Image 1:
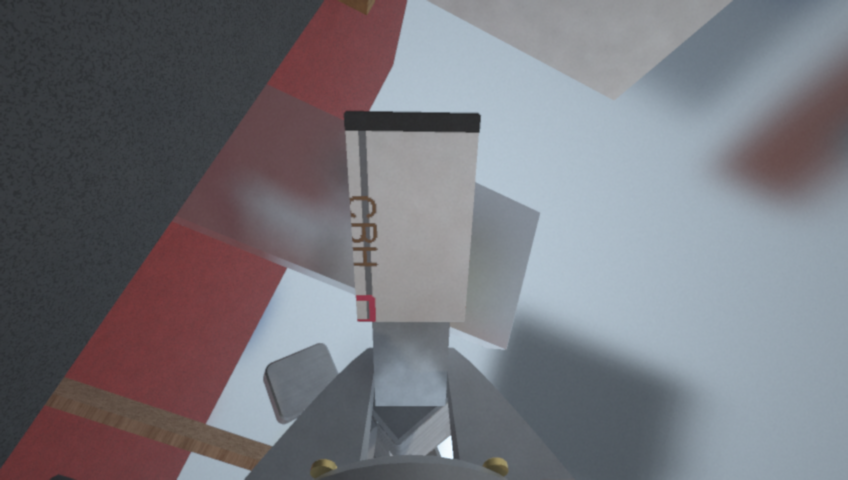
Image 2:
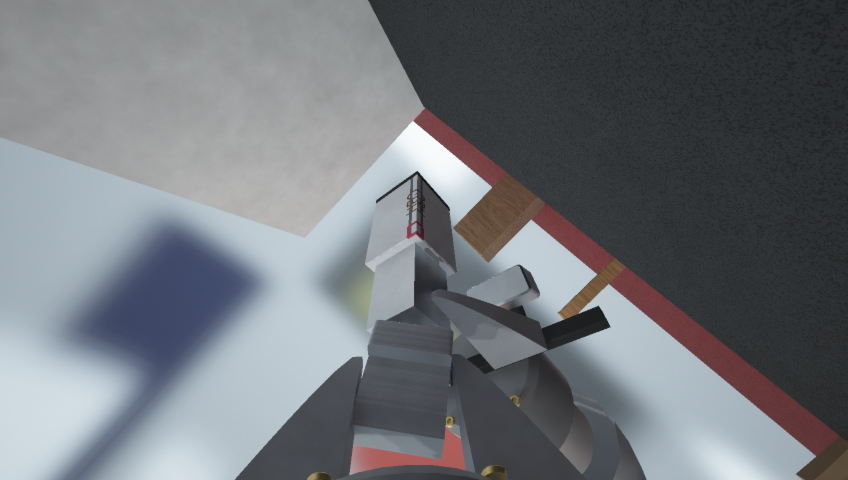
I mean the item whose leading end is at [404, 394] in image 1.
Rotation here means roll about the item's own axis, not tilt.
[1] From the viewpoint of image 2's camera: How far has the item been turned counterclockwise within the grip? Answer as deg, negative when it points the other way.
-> 0

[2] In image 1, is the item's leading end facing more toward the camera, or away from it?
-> Toward

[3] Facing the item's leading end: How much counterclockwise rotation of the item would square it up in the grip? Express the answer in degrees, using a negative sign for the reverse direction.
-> 0
